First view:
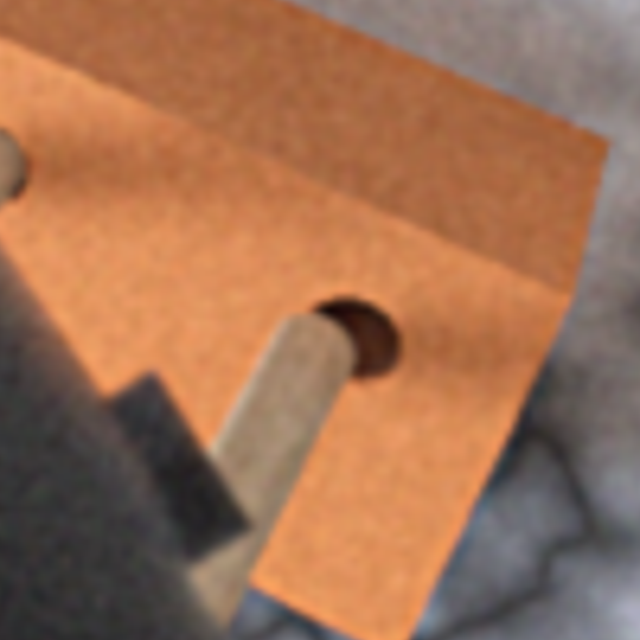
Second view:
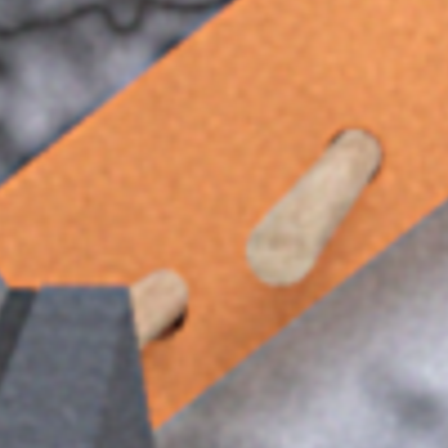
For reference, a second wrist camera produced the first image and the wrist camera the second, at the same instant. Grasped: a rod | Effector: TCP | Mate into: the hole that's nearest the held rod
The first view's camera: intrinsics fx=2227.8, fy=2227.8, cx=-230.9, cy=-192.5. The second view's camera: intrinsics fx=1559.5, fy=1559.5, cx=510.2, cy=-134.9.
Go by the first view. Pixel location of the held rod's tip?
[313, 350]

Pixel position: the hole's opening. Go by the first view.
[353, 340]

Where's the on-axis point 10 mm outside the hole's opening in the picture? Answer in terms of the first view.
[317, 427]

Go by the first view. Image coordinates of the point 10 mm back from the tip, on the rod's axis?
[266, 440]

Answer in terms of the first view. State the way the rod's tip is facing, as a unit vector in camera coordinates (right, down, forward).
[0.46, -0.28, 0.84]

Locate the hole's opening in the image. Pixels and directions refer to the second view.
[157, 313]

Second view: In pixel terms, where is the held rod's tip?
[162, 295]

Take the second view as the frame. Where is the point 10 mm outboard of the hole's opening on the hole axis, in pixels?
[129, 342]

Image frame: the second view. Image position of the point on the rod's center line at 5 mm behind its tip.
[149, 306]

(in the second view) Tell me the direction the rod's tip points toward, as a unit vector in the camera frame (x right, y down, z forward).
[0.02, 0.08, 1.00]

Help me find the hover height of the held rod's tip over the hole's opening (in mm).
1 mm

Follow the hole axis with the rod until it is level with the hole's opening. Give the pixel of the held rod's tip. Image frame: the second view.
[165, 292]

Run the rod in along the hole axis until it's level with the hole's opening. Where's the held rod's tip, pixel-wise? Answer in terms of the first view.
[317, 340]

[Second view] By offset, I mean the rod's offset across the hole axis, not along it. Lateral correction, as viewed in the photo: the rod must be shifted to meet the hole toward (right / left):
Left

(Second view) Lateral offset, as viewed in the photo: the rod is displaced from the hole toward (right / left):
Right

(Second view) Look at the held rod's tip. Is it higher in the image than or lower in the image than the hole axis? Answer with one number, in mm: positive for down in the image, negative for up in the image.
-2

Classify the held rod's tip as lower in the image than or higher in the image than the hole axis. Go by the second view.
higher

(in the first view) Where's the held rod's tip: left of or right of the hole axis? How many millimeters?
left, 2 mm

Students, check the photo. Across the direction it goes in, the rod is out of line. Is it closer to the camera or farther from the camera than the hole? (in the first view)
Farther

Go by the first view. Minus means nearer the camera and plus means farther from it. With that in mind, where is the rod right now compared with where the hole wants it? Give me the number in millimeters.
+1 mm
